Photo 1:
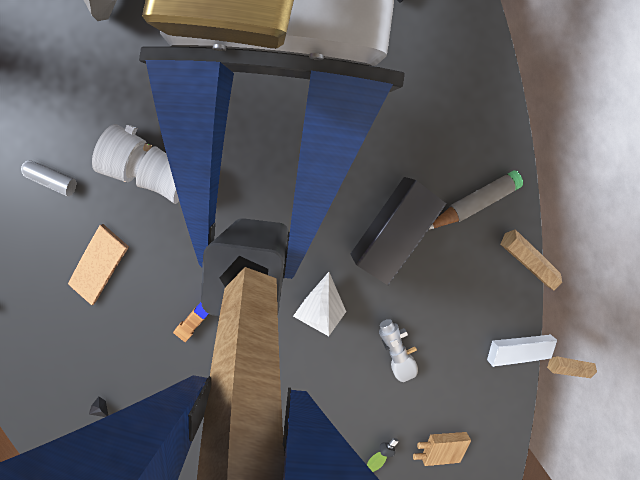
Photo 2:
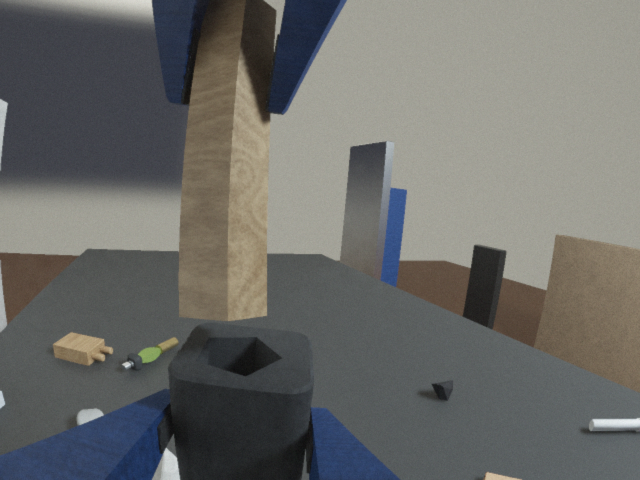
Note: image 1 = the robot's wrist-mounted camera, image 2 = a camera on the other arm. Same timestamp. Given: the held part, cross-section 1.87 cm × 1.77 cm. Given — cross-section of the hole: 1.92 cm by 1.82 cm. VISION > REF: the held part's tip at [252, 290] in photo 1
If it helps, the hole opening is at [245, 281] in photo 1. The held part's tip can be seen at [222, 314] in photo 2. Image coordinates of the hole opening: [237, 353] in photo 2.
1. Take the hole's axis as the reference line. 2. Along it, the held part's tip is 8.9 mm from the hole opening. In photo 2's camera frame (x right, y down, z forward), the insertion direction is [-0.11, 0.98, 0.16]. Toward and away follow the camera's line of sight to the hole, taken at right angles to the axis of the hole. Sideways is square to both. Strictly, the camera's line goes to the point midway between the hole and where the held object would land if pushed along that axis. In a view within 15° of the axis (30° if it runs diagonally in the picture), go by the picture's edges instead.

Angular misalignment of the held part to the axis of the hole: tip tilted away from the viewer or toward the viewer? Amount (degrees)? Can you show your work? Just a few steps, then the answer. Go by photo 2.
If it were straight, the held part would be seen about 68° from end-on
It's seen about 83° from end-on
Its rear end leans 83 - 68 = 15° away from the viewer, so its tip points toward the viewer
So: 15° toward
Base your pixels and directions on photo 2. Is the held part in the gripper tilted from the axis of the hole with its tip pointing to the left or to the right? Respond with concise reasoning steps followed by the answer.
Tip at [222, 314]
50 mm back along its center line: [230, 96]
If it were straight, that would be at [242, 76]
The difference has a component of 12.1 px to the left
At about 4.52 px/mm, that's 12.1 / 4.52 = 2.7 mm
Its rear end leans asin(2.7 / 50) = 3° that way, so its tip points to the right
So: Right
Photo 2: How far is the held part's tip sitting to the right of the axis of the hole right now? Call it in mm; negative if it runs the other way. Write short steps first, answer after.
Tip at [222, 314], hole at [237, 353]
Gap along the axis ≈ 8.9 mm
Pushed straight in, it lands at [221, 351]
Its miss has a component of 16.6 px to the left
Scale that way ≈ 4.44 px/mm
Offset = 16.6 / 4.44 = 3.7 mm
So: -3.7
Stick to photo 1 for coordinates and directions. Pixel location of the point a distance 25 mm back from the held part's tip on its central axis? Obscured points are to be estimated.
[249, 338]
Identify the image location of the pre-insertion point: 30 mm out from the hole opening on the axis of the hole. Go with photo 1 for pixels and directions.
[231, 312]
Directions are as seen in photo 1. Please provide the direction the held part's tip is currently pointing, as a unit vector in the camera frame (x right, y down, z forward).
[-0.12, -0.44, 0.89]
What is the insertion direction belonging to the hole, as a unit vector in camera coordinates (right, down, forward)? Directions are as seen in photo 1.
[-0.05, -0.20, 0.98]
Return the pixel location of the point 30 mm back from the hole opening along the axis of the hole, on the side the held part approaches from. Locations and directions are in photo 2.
[245, 219]
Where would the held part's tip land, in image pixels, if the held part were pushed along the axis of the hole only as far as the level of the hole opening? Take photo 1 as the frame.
[255, 282]
